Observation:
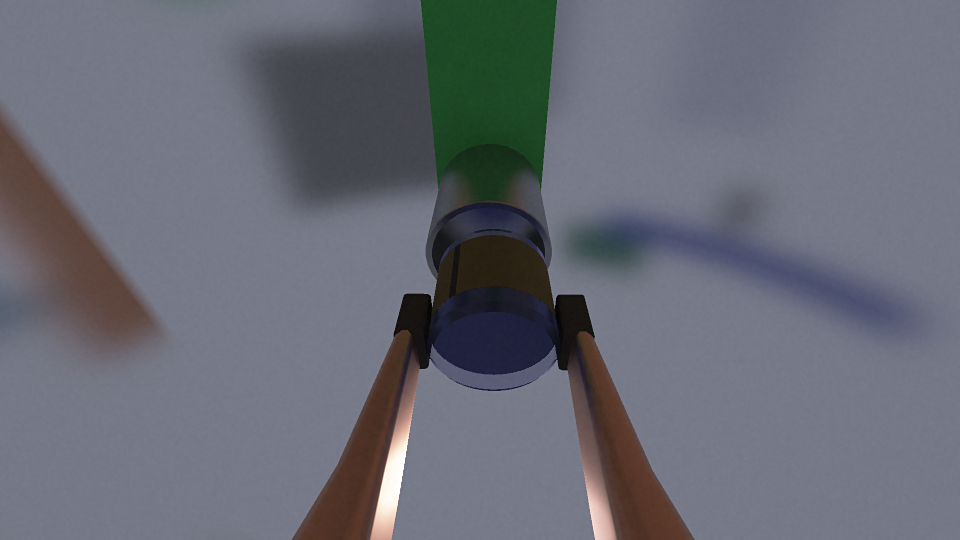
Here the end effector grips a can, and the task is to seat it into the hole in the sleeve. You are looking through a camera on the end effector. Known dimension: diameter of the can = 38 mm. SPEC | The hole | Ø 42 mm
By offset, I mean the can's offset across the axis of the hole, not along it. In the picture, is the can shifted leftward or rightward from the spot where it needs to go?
It's shifted rightward.
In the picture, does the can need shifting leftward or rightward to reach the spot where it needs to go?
It needs shifting leftward.
